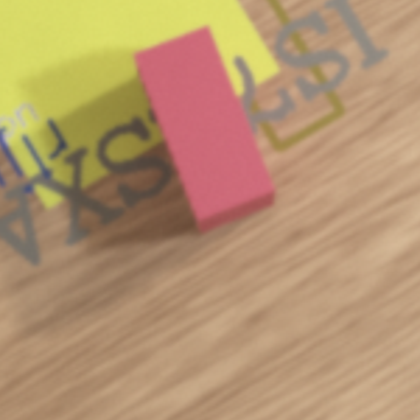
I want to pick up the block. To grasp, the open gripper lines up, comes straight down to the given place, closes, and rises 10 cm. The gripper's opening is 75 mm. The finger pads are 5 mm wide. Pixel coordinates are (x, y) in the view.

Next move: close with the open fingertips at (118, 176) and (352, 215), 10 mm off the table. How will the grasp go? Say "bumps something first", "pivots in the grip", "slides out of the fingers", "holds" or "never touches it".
holds
